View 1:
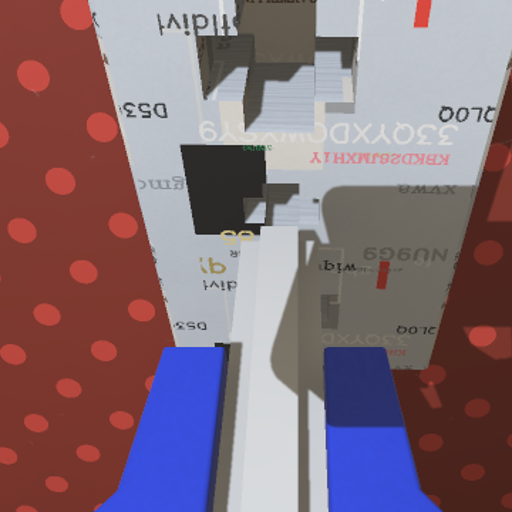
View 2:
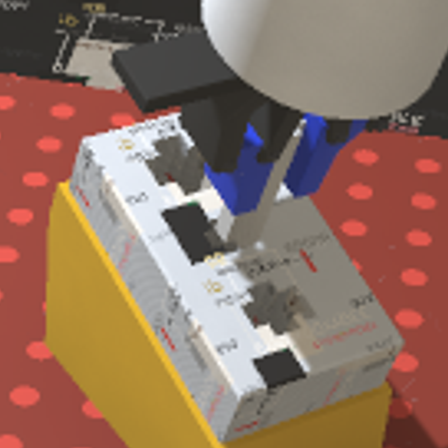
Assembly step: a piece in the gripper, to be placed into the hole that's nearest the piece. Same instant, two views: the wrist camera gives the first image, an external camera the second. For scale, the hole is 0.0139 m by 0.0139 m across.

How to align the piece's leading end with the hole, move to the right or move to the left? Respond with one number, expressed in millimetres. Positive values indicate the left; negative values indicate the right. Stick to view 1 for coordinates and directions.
+0.2
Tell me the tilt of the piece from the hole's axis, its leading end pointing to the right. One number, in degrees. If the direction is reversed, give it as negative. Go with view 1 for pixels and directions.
-1.3
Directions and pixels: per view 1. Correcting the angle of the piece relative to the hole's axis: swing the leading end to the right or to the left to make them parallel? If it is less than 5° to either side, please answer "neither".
neither
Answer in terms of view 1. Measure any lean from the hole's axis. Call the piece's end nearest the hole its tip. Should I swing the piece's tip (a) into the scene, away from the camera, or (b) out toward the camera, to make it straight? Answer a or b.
b
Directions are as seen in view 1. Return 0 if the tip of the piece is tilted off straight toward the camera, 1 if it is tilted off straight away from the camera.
1
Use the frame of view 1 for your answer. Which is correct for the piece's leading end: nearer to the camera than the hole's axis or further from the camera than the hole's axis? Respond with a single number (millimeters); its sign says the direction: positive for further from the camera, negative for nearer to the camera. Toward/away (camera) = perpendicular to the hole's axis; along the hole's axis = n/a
+3.7
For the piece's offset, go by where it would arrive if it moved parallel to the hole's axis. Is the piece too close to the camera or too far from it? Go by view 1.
Too far
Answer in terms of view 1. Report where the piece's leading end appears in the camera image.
[280, 253]
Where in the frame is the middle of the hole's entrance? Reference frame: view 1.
[281, 211]
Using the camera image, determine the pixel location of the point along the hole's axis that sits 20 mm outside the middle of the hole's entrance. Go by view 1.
[275, 300]
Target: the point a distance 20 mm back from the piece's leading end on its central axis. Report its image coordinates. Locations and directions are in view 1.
[277, 350]
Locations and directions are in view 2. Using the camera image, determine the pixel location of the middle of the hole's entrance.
[227, 234]
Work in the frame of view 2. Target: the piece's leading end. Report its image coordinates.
[237, 230]
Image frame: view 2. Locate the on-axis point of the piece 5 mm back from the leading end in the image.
[241, 220]
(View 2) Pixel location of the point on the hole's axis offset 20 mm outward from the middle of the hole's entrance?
[242, 195]
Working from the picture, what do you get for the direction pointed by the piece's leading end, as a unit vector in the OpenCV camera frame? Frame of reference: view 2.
[-0.22, 0.59, 0.78]
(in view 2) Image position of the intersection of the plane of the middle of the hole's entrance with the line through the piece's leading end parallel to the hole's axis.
[232, 243]
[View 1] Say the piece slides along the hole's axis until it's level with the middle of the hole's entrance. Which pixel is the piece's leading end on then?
[282, 225]
